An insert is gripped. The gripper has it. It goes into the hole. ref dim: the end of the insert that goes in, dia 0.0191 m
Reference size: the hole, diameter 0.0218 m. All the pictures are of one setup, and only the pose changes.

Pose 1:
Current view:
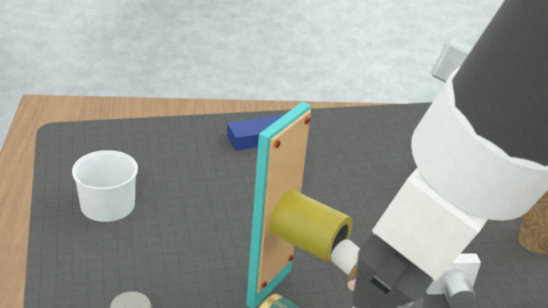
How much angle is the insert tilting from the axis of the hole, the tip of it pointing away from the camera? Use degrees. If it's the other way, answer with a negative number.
8

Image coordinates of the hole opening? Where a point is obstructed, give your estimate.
(339, 239)

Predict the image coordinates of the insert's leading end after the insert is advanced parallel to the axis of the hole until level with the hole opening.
(337, 248)

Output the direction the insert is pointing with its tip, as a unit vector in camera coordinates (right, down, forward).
[-0.65, -0.52, 0.54]

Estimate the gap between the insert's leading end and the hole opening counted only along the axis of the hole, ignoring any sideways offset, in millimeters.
2.5 mm

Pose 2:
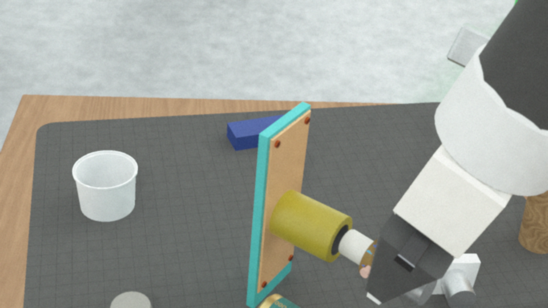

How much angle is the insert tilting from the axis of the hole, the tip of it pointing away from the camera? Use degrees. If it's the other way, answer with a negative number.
6

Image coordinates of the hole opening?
(339, 239)

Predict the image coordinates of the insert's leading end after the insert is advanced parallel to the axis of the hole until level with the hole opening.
(341, 238)

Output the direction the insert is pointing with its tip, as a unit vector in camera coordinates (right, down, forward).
[-0.74, -0.43, 0.52]

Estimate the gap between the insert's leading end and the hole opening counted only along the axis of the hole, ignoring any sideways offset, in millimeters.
4.2 mm

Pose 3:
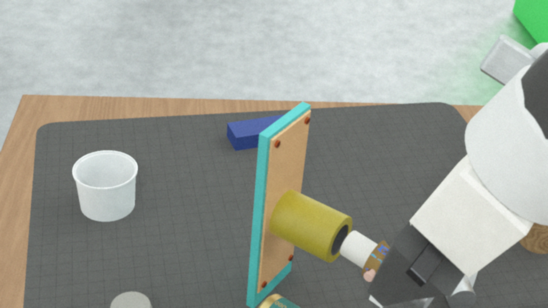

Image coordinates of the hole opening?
(339, 239)

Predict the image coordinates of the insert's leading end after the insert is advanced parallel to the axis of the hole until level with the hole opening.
(338, 237)

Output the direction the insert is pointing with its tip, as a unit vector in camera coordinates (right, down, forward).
[-0.78, -0.47, 0.41]

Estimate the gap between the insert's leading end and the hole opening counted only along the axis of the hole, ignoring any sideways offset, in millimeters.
7.3 mm

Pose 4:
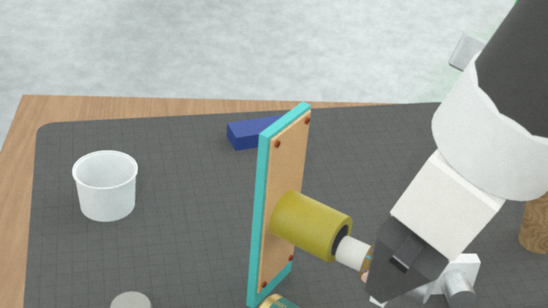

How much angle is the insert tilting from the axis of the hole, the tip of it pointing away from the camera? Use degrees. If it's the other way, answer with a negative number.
0

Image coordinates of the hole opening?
(339, 239)

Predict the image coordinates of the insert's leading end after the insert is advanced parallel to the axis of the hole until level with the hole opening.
(338, 246)

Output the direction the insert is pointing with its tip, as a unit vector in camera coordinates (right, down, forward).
[-0.84, -0.35, 0.41]

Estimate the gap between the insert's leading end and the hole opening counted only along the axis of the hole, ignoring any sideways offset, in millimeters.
2.4 mm

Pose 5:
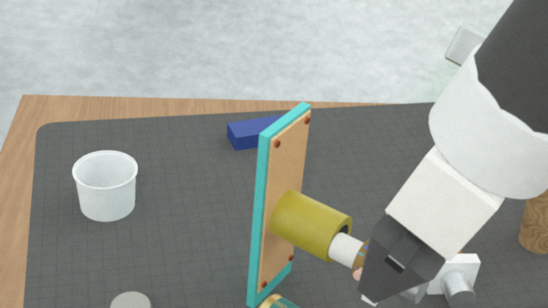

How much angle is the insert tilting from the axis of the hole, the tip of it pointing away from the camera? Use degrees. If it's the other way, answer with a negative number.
3

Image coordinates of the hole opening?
(339, 239)

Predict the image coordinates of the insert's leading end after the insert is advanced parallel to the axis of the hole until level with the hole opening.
(334, 244)

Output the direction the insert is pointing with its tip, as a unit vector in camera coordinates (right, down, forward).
[-0.81, -0.36, 0.47]

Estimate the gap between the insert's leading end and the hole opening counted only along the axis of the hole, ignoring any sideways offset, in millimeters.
1.0 mm

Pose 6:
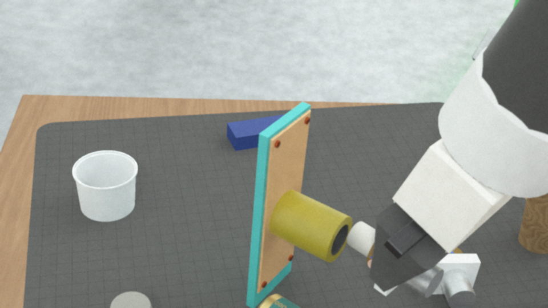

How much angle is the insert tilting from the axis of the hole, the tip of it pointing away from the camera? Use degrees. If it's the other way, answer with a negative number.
6

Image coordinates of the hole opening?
(339, 239)

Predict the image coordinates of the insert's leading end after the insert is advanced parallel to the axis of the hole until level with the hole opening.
(349, 230)

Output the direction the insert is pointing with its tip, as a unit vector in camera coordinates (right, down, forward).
[-0.73, -0.45, 0.51]

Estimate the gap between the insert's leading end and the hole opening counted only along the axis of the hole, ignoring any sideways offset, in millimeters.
4.6 mm

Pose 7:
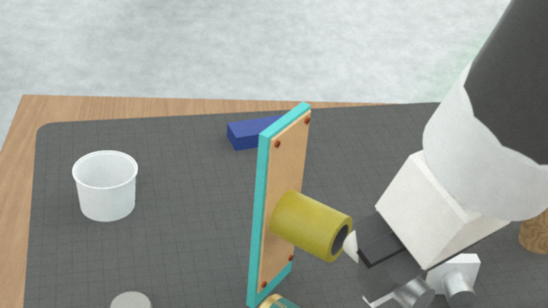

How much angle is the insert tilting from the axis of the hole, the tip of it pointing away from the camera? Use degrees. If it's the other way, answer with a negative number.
13

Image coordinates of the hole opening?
(339, 239)

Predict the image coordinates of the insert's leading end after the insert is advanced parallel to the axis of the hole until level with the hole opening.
(340, 234)

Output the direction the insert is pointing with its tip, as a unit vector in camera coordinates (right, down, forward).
[-0.60, -0.52, 0.61]

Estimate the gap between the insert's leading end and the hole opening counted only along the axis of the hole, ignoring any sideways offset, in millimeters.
9.6 mm

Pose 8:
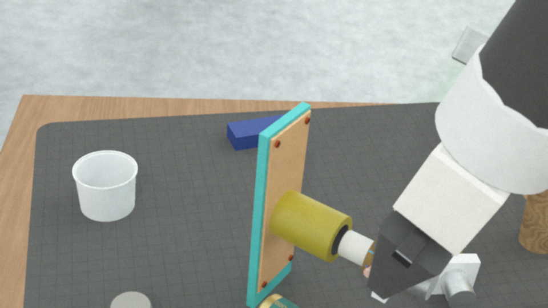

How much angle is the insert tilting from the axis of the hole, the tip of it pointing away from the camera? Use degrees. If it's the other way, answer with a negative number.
0

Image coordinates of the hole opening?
(339, 239)

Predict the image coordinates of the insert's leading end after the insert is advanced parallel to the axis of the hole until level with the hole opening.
(339, 239)

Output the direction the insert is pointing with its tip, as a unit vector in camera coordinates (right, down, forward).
[-0.83, -0.37, 0.42]

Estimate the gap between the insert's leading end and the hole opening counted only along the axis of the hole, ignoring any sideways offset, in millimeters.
3.8 mm
